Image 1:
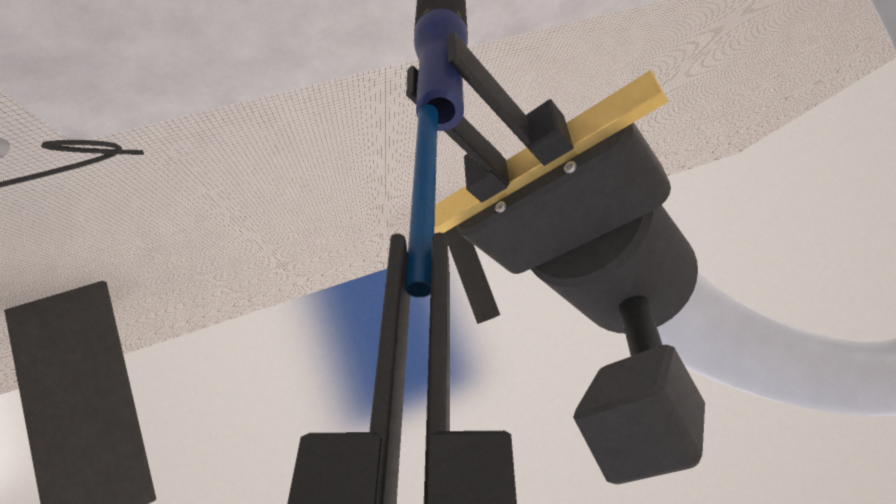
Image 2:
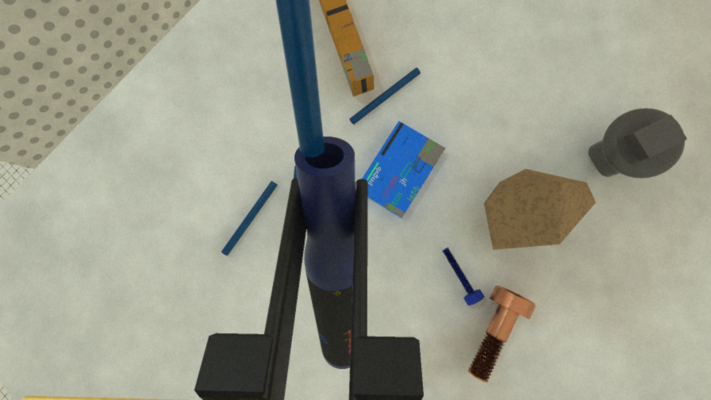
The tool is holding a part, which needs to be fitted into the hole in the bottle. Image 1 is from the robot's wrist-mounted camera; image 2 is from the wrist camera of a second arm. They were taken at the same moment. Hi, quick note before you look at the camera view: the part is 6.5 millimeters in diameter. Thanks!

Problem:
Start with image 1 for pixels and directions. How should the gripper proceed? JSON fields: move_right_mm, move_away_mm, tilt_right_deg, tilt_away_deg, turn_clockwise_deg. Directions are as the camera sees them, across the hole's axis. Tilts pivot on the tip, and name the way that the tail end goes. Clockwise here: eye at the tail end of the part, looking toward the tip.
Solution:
{"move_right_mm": 3.9, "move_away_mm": -0.8, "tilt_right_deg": 0, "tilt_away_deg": 0, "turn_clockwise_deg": 0}
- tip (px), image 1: (428, 113)
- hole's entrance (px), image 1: (440, 111)
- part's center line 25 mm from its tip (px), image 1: (425, 162)
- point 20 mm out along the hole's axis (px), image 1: (439, 148)
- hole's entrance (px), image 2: (324, 155)
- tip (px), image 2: (312, 149)
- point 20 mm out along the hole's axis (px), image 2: (318, 87)
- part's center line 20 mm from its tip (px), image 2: (303, 80)
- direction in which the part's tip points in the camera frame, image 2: [0.02, 0.68, 0.74]
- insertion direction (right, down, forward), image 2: [0.01, 0.67, 0.74]
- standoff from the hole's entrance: 0.04 cm
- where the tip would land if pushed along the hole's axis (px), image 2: (312, 150)
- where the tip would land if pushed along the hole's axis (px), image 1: (428, 112)
